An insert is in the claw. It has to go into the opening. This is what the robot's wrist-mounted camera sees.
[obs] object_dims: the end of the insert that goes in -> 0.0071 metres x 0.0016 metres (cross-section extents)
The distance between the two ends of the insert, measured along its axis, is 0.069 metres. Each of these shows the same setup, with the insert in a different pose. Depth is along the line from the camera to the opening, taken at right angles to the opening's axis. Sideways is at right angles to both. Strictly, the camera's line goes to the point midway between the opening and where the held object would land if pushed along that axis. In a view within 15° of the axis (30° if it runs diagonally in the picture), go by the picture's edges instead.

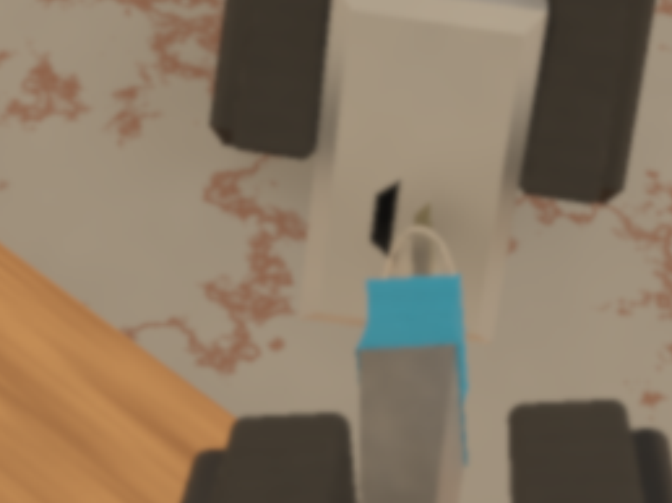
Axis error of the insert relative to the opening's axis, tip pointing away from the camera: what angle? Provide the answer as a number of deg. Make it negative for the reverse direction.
3

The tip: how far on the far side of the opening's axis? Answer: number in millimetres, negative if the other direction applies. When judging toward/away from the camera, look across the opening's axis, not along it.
0.7
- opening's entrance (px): [383, 219]
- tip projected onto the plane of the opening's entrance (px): [425, 230]
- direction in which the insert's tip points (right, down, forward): [-0.01, -0.43, 0.90]

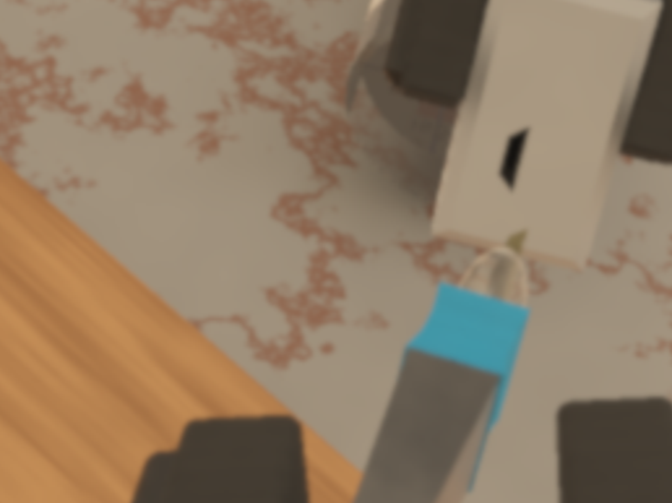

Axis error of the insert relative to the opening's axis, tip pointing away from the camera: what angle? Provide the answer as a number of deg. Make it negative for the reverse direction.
1

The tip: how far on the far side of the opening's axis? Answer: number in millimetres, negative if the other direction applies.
-5.0
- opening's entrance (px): [512, 157]
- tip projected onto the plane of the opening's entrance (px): [519, 116]
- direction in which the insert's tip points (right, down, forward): [0.16, -0.40, 0.90]

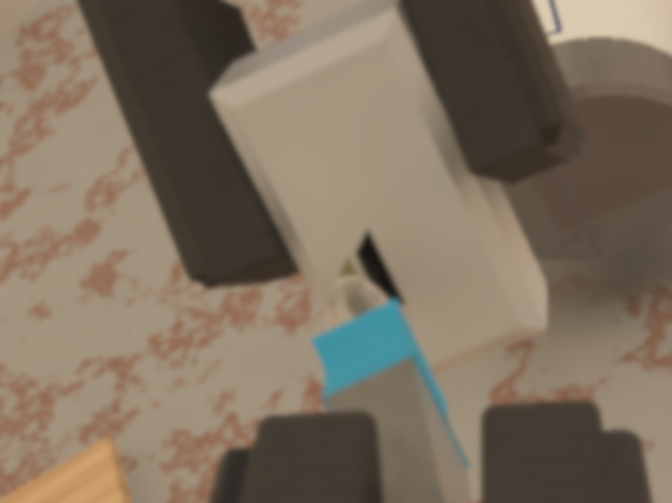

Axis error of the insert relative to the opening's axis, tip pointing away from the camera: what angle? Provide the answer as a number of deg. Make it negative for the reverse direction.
4

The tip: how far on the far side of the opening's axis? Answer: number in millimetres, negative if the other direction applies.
1.9
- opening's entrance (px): [376, 271]
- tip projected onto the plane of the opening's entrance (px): [358, 285]
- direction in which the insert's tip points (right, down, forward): [-0.15, -0.35, 0.93]

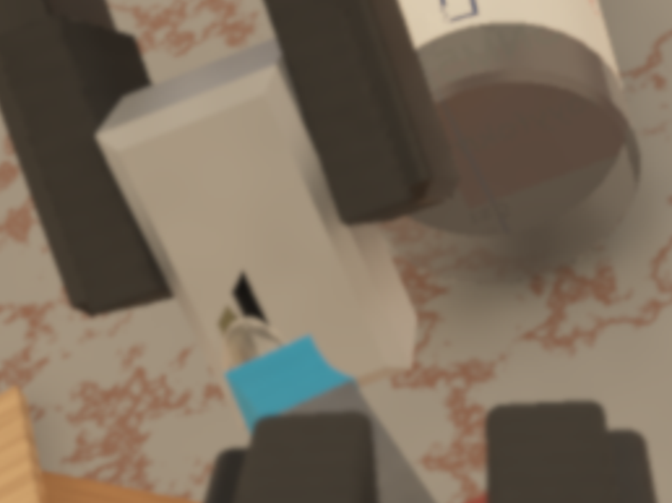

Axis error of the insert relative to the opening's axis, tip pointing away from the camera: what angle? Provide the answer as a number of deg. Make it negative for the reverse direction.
14

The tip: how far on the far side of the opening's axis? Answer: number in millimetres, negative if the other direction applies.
-1.3
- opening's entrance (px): [250, 309]
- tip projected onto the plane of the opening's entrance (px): [248, 296]
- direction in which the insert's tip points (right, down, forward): [-0.33, -0.27, 0.90]

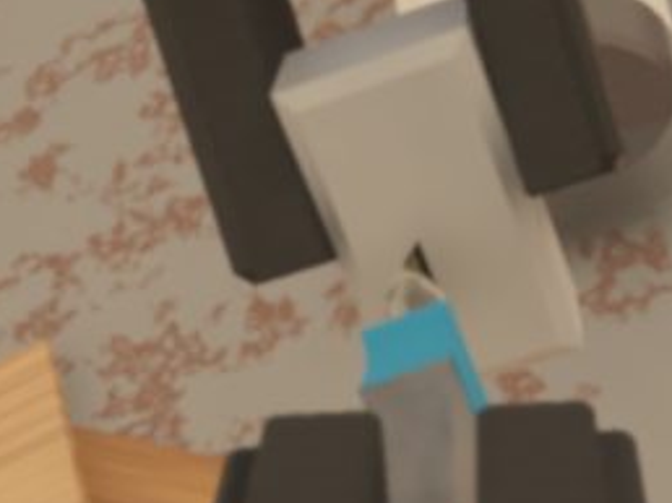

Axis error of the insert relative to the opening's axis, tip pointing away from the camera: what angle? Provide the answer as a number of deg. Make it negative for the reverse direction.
5

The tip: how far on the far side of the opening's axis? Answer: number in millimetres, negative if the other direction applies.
0.0
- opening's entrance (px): [423, 281]
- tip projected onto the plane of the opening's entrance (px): [420, 281]
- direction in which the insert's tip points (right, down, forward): [-0.05, -0.35, 0.93]

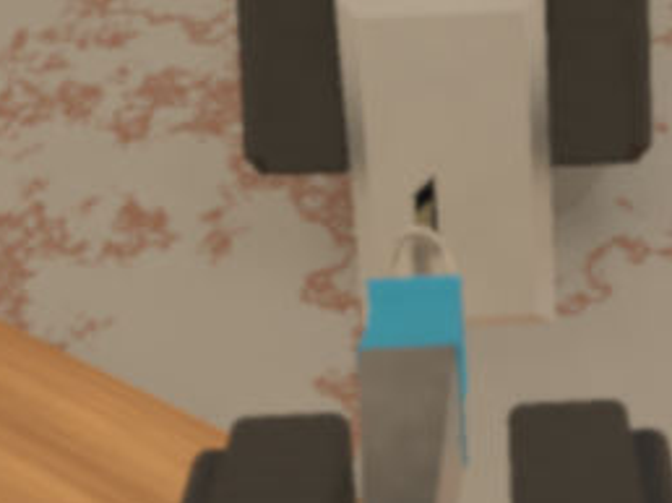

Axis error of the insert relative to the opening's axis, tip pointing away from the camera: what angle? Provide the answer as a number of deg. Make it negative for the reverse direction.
0

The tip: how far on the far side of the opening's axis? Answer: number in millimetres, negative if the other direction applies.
0.0
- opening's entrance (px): [426, 217]
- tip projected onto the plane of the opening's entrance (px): [426, 217]
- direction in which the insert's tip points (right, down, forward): [-0.01, -0.43, 0.90]

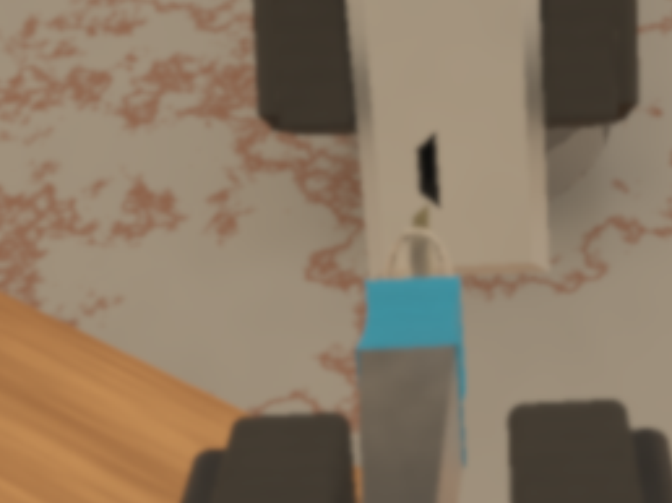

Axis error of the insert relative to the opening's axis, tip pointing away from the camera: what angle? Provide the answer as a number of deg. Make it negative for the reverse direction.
0

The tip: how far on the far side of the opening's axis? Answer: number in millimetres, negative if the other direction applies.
0.2
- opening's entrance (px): [427, 170]
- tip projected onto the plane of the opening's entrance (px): [427, 172]
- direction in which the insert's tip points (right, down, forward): [-0.01, -0.43, 0.90]

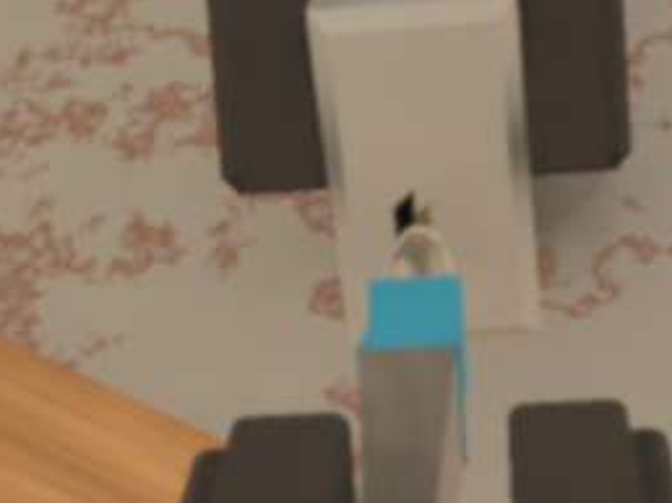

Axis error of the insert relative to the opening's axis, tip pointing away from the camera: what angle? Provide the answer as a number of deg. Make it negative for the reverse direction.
0

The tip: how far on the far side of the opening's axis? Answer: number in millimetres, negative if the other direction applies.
-1.0
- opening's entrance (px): [406, 231]
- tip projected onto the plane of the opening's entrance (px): [425, 223]
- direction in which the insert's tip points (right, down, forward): [-0.01, -0.43, 0.90]
